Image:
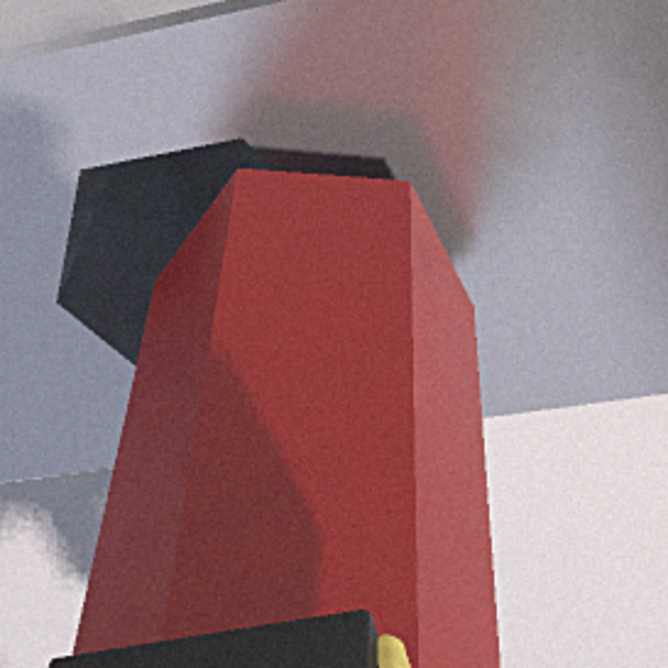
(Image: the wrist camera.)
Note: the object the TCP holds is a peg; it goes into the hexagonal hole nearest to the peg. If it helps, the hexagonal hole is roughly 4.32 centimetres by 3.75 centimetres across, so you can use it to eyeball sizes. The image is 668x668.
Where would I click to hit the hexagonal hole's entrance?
(204, 277)
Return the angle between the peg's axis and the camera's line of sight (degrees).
37
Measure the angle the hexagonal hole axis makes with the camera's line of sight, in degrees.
35
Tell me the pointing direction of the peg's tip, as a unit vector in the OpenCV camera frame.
[0.06, -0.68, 0.73]
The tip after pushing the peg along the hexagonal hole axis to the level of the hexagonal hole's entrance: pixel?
(320, 257)
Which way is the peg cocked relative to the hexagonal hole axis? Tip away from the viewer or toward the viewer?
toward
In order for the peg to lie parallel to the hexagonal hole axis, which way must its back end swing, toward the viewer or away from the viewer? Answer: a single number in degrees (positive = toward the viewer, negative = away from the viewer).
+2
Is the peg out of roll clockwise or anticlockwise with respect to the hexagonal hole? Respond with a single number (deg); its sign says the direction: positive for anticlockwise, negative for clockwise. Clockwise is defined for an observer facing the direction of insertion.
-18
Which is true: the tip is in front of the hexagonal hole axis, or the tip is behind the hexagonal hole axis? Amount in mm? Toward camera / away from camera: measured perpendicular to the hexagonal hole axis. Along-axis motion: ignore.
7.3 mm in front
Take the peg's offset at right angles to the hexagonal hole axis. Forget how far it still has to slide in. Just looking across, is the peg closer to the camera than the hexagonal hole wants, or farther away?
closer
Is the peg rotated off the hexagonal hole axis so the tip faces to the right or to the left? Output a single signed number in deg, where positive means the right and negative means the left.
-3
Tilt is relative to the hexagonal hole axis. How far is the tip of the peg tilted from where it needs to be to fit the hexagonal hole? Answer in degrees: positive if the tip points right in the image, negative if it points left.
-3°
